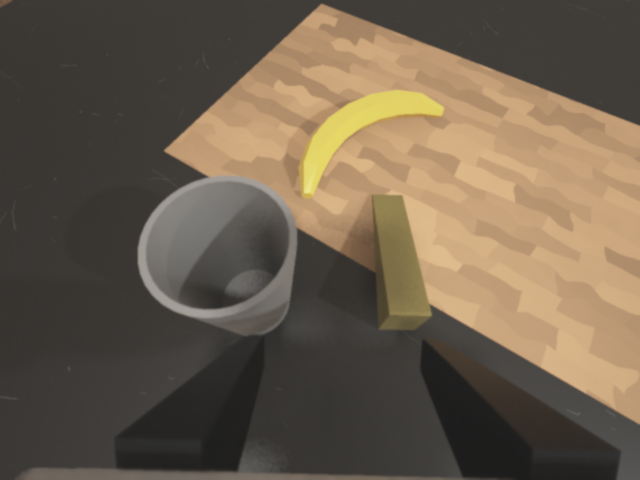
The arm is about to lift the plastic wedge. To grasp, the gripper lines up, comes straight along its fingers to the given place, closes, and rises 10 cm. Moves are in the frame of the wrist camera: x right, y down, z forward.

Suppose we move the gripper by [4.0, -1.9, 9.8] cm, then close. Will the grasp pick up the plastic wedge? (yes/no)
yes

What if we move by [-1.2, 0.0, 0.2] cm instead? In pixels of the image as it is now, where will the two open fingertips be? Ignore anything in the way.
[238, 348] and [392, 352]

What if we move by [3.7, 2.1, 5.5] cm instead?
[341, 355] and [455, 358]

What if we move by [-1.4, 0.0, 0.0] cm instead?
[232, 350] and [389, 354]

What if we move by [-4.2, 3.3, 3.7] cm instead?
[197, 389] and [321, 393]

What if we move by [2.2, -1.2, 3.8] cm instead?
[316, 304] and [441, 307]

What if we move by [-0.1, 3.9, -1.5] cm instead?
[256, 463] and [430, 467]

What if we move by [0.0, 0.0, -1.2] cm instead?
[259, 359] and [429, 363]
